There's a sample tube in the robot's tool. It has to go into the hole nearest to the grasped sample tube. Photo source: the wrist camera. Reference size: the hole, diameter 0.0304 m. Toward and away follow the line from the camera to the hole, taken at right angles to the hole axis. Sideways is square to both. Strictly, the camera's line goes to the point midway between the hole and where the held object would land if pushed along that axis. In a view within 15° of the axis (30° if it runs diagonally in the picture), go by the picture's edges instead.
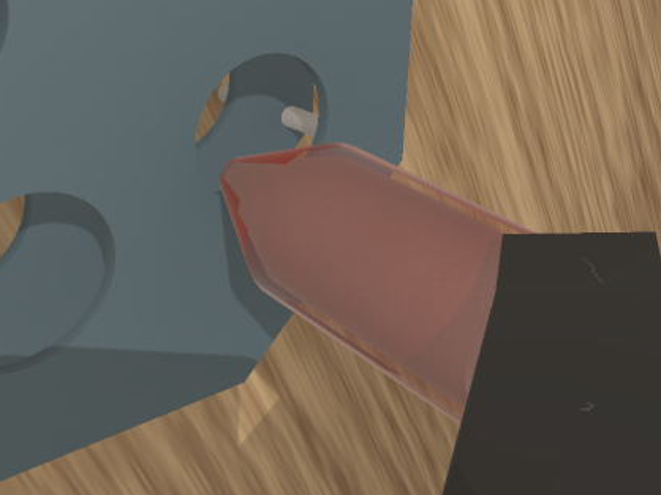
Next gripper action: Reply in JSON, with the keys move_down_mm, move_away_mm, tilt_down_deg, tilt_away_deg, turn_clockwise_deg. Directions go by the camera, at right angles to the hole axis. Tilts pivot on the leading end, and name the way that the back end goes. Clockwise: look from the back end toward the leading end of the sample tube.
{"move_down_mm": -10.2, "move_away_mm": 2.9, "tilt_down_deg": -3, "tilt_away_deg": -1, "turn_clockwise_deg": 0}
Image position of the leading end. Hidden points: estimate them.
x=236, y=175
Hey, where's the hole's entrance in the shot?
x=265, y=128
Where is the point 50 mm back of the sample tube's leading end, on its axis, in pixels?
x=409, y=273
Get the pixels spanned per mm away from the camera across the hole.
4.1
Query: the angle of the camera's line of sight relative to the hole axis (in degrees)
38°
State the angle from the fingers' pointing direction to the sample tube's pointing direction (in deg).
49°
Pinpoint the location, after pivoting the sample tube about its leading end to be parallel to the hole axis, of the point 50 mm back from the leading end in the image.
x=412, y=256
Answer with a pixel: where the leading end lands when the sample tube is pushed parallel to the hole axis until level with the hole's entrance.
x=230, y=172
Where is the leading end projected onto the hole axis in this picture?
x=271, y=130
